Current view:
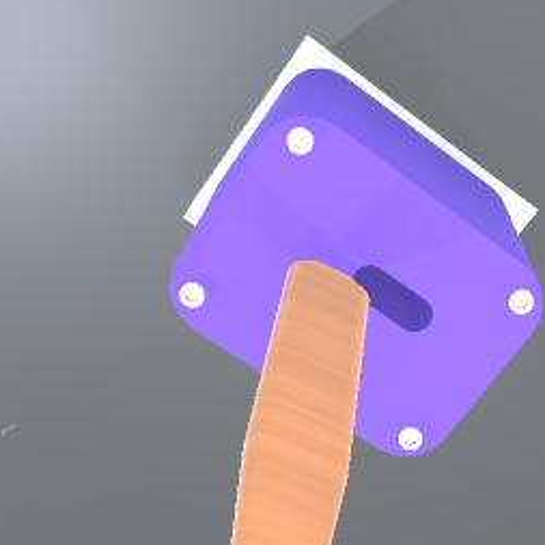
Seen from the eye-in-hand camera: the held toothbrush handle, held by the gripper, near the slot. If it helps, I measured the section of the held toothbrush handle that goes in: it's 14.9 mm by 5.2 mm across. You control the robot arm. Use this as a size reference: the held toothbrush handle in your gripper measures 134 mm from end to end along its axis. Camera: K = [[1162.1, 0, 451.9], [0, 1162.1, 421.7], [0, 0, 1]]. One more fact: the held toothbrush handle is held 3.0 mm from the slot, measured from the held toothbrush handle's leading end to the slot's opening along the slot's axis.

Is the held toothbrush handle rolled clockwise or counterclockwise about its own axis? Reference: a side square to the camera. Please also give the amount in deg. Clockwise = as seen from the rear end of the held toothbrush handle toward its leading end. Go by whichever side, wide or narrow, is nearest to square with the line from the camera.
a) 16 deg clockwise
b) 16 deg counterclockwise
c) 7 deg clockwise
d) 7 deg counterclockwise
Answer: a

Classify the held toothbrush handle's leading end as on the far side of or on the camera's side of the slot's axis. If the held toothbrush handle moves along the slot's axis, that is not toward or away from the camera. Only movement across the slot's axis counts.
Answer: Camera's side

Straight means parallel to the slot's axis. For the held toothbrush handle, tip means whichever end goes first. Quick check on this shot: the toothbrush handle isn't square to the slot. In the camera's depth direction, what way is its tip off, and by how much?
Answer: Toward the camera, 10°

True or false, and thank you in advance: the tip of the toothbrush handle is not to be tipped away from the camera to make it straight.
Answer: False

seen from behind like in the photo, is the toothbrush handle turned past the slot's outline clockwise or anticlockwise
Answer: anticlockwise

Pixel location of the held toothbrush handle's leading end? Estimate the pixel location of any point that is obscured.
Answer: [330, 276]

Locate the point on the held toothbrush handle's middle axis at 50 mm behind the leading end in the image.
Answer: [299, 443]

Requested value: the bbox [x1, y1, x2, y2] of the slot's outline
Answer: [351, 265, 432, 331]

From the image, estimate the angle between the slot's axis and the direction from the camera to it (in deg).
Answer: 18 deg

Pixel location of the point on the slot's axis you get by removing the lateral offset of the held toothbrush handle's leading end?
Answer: [392, 304]

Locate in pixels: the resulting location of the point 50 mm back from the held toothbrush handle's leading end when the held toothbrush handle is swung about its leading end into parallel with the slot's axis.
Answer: [317, 386]
